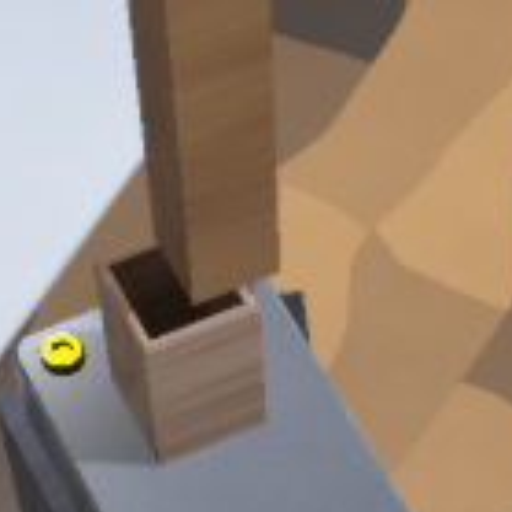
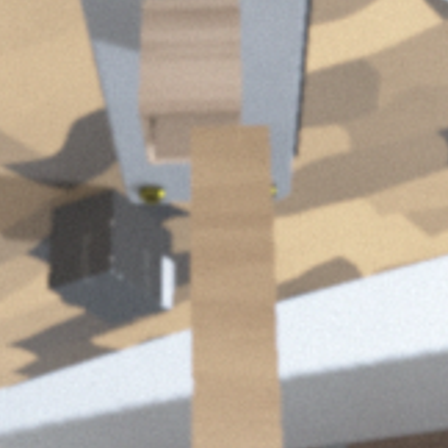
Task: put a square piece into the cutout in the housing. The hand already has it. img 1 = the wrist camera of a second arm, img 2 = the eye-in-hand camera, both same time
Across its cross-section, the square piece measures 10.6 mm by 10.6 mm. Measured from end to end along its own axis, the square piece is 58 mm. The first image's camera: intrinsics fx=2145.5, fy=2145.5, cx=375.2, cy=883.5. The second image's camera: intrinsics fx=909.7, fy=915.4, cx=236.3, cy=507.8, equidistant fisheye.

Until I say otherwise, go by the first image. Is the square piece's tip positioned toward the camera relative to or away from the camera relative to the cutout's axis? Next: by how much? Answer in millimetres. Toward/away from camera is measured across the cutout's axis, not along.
away, 2.1 mm

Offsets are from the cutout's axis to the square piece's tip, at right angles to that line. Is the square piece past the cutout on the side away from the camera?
Yes

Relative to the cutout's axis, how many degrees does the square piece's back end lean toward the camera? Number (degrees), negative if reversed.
0
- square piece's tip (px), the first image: [216, 254]
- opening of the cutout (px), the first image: [175, 284]
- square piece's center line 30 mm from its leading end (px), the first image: [201, 49]
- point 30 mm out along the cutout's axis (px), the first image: [154, 84]
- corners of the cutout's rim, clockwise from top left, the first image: [107, 265], [201, 229], [245, 303], [150, 341]
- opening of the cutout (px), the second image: [192, 137]
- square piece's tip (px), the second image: [230, 146]
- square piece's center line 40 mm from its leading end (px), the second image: [236, 419]
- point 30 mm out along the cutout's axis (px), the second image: [192, 332]
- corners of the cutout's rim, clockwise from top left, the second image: [147, 116], [233, 113], [234, 158], [155, 160]
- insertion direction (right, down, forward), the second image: [-0.02, -0.98, 0.18]
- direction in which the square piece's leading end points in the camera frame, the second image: [-0.02, -0.98, 0.18]
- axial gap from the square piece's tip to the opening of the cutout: 1.9 mm
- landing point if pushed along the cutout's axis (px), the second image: [230, 135]
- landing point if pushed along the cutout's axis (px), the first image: [217, 266]
